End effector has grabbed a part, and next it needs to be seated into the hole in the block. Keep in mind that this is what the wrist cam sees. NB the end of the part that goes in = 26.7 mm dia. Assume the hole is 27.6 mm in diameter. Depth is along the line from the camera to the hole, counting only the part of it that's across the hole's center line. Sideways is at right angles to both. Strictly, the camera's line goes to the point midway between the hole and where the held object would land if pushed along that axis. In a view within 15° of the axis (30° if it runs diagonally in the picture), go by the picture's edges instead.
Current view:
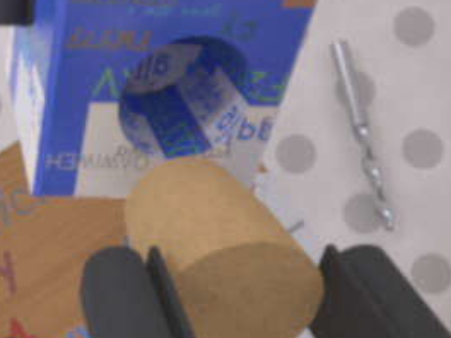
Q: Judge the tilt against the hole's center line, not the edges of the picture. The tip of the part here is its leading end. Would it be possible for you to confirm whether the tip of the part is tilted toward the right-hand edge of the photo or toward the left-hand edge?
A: It is tilted toward the left-hand edge.
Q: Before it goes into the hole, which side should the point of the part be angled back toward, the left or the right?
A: It should be angled back toward the right.
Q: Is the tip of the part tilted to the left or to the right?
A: The tip is tilted to the left.
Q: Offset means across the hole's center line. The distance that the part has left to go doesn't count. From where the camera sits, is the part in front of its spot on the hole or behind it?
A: behind
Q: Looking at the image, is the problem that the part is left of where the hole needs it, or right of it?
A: It's left of it.
